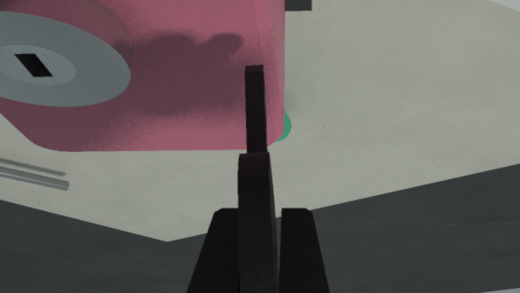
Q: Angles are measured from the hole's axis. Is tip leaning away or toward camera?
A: away
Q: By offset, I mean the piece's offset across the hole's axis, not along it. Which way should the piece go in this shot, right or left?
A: It should go left.
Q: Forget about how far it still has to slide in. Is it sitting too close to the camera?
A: Yes
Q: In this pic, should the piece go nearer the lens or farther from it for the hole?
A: Farther
